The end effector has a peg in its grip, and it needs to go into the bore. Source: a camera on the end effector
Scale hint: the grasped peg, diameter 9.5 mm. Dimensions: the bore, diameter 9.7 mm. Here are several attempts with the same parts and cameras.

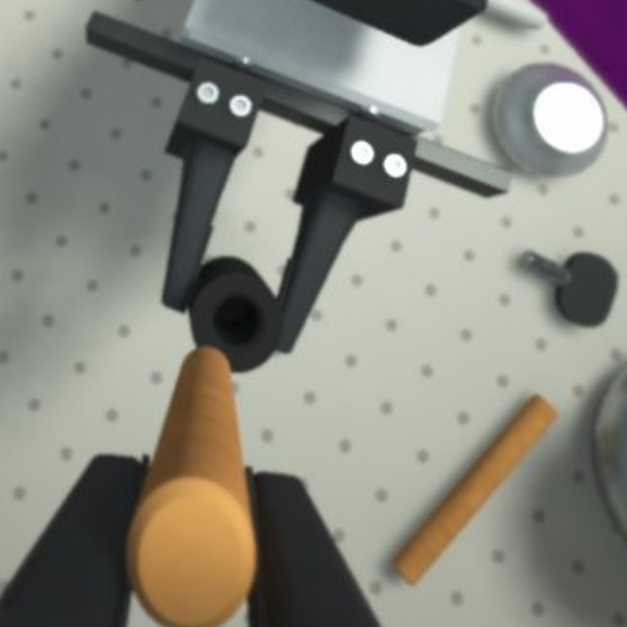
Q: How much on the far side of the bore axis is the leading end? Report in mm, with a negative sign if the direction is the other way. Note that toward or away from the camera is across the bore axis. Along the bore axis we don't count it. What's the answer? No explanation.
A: +3

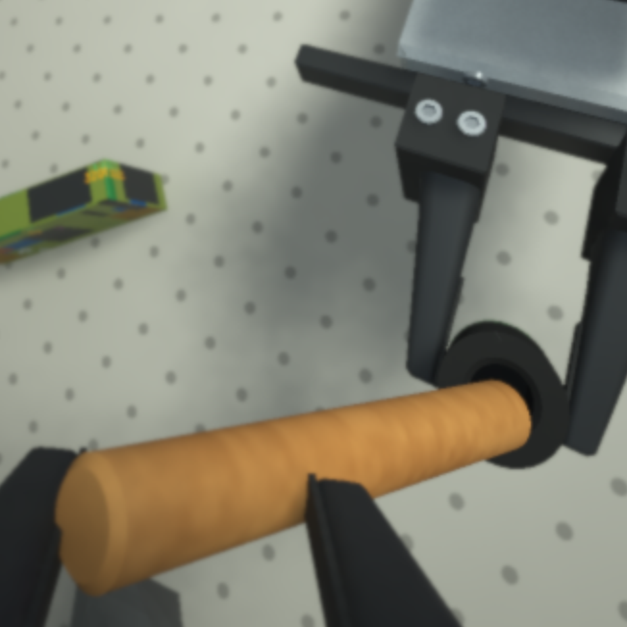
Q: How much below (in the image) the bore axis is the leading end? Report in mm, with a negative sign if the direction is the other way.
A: +2

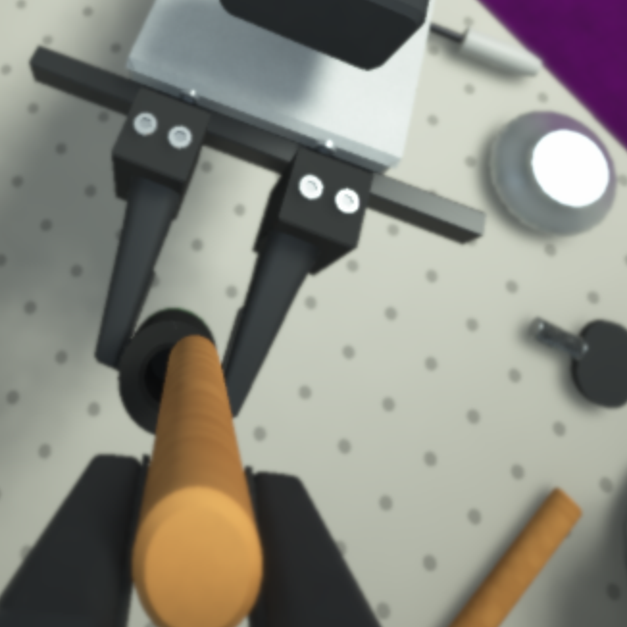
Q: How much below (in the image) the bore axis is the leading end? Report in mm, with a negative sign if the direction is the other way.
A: -3

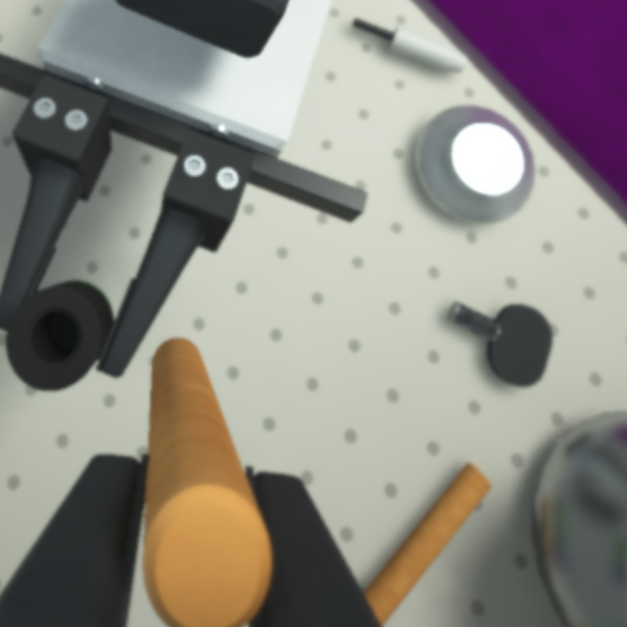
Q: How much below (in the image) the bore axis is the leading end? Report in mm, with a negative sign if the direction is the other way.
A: +3

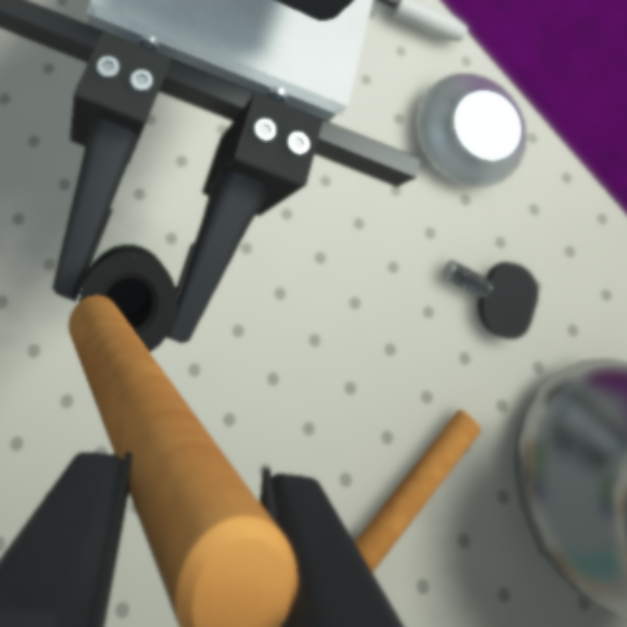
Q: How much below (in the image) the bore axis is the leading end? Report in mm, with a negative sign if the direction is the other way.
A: +2

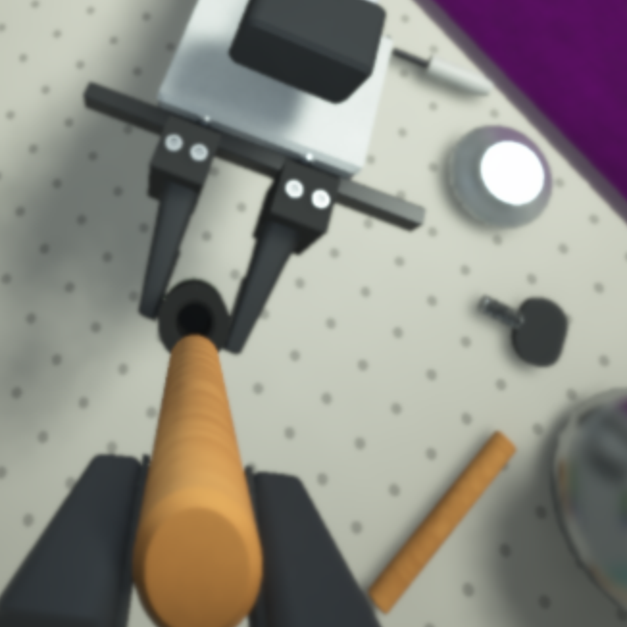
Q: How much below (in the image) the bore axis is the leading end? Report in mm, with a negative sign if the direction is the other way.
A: 0

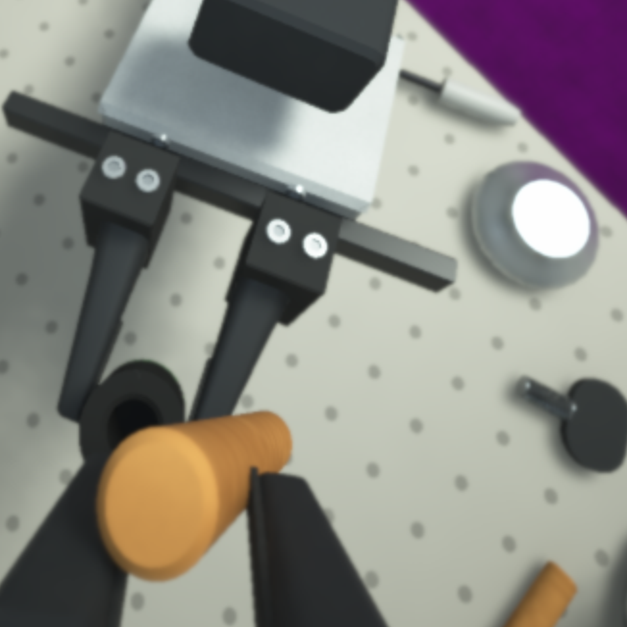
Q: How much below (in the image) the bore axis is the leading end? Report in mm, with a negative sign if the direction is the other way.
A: +1

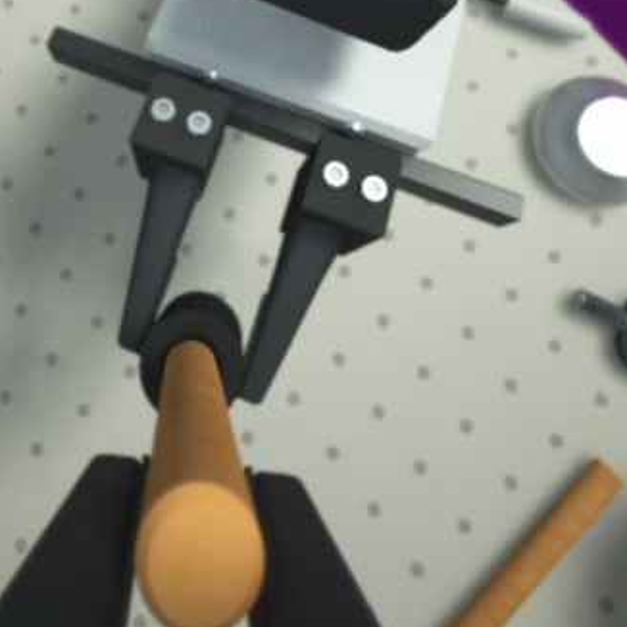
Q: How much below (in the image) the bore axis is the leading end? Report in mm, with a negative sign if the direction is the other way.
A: 0
